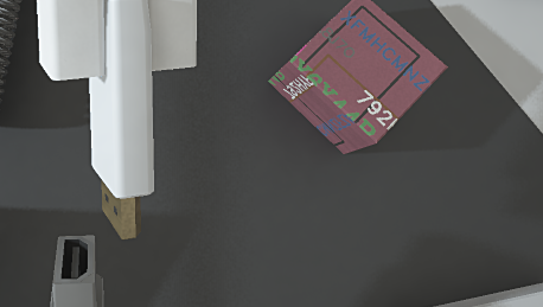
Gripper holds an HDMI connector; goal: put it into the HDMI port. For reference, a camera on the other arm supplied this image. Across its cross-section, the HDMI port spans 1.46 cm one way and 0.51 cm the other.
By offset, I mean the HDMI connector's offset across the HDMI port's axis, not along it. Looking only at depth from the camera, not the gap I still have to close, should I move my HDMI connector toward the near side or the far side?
Toward the far side.
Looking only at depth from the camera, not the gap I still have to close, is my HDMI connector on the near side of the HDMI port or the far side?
It's on the near side.
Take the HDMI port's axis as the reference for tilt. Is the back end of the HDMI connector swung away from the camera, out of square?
Yes
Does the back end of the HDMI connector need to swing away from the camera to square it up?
No
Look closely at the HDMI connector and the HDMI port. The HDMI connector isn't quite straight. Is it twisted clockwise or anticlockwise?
anticlockwise
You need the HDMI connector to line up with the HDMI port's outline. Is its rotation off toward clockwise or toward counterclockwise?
It's off toward counterclockwise.
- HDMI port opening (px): (75, 258)
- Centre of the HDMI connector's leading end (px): (122, 223)
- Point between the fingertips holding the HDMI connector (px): (116, 63)
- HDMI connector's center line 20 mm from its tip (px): (119, 125)
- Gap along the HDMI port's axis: 8 mm
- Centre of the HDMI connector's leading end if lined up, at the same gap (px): (73, 220)
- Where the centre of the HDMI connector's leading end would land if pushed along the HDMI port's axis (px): (123, 261)
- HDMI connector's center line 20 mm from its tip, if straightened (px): (120, 127)
